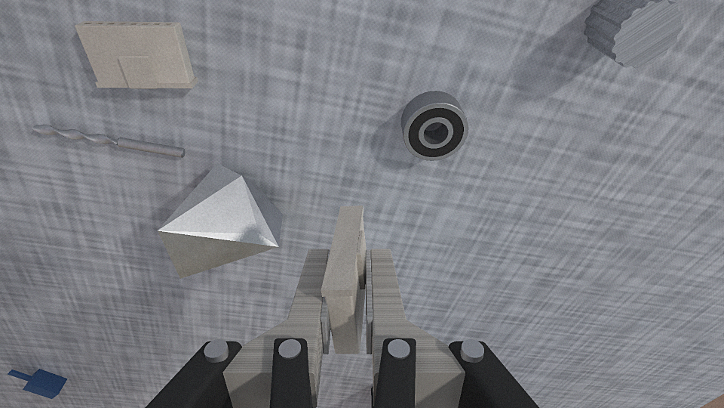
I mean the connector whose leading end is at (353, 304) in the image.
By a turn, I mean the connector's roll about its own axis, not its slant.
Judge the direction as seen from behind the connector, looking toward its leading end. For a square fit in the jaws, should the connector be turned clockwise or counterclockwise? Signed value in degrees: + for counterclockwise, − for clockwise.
4

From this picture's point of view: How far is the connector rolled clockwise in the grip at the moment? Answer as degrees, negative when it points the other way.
4

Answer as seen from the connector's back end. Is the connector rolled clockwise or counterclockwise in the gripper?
clockwise
